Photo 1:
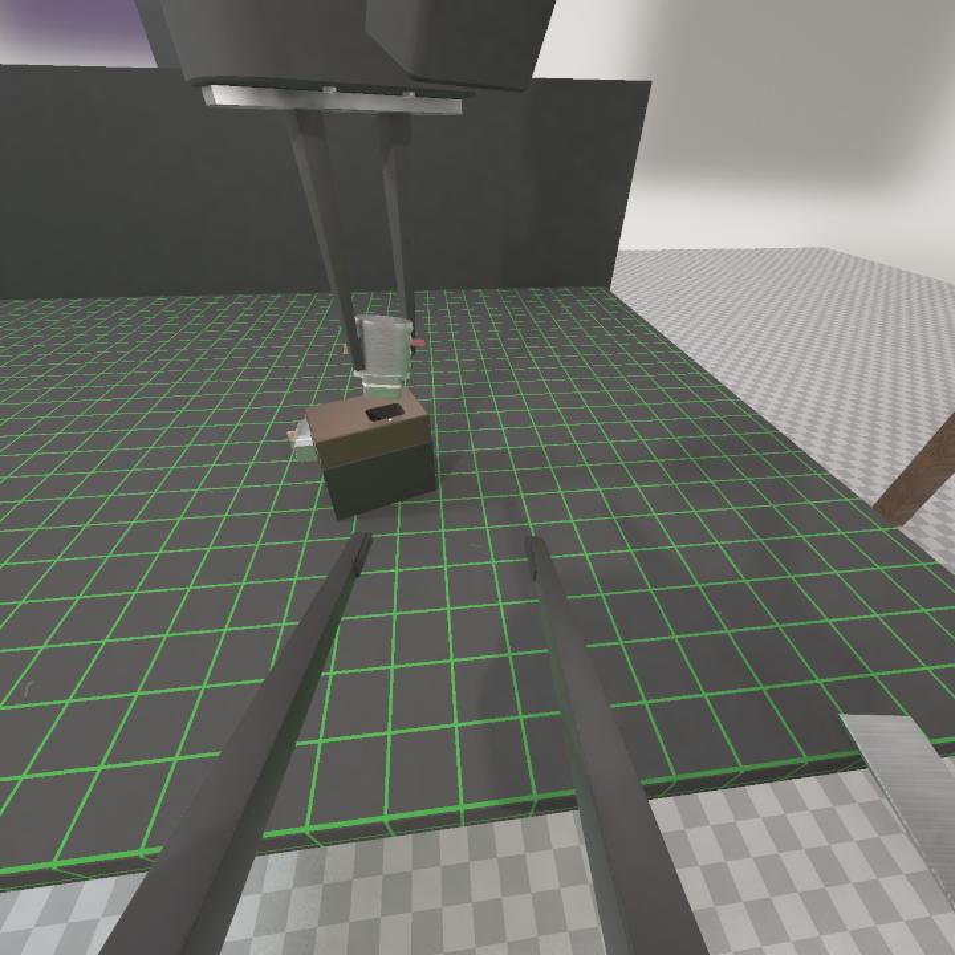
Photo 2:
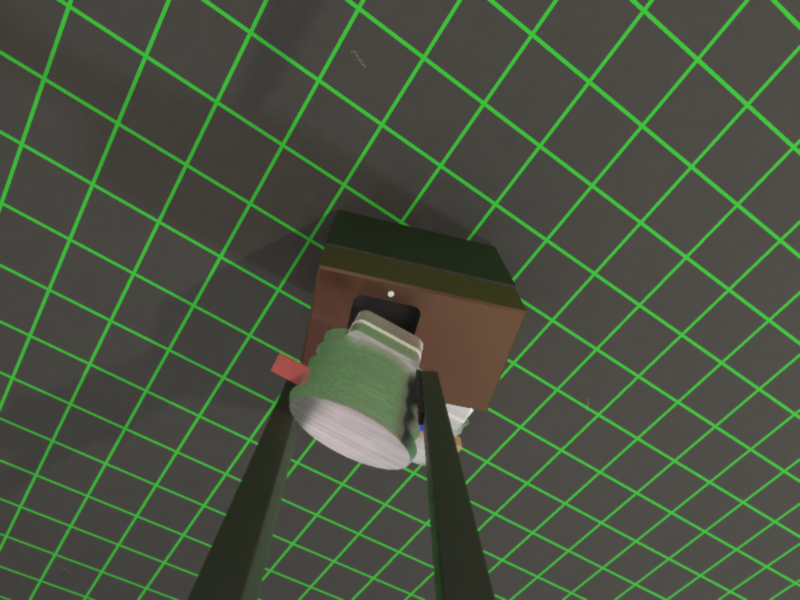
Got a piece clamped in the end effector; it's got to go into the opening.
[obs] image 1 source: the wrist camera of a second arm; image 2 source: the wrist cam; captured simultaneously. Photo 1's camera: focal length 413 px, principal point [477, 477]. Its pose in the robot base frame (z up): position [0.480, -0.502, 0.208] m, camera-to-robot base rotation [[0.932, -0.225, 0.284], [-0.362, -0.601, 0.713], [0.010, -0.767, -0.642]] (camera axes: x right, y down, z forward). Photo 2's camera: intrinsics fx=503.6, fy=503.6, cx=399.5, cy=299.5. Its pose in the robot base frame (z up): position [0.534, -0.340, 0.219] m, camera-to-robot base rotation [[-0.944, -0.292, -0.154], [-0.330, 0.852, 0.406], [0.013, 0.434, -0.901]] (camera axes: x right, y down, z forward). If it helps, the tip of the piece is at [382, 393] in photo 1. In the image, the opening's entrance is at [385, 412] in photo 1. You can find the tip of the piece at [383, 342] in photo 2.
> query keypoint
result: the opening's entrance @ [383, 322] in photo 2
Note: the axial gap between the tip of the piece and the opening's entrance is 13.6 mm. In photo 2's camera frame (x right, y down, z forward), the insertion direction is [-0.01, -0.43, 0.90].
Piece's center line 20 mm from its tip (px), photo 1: [382, 362]
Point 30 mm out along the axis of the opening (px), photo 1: [378, 369]
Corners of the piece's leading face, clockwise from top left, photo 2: [363, 307], [424, 340], [401, 376], [342, 344]
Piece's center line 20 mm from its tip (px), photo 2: [371, 375]
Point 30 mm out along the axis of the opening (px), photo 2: [381, 371]
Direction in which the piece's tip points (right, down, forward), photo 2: [0.14, -0.40, 0.91]
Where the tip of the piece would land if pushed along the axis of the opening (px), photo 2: [383, 322]
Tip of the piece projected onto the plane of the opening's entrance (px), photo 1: [384, 411]

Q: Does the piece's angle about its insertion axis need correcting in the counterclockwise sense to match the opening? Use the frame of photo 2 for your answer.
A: Yes.

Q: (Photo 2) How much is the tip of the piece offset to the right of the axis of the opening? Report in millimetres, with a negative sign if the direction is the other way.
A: 0

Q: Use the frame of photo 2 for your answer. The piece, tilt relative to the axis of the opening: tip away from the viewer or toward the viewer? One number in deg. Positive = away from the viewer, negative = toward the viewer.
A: 2

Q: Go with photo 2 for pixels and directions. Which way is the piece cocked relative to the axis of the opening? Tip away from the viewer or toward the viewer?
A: Away

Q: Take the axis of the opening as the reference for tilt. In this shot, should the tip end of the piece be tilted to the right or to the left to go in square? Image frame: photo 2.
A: It should be tilted to the left.

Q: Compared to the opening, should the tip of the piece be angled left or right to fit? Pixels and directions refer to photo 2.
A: Left.

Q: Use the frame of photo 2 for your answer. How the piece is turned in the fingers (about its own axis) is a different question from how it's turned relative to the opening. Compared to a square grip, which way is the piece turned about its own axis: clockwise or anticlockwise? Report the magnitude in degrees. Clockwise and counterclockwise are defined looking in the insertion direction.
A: 26 deg clockwise
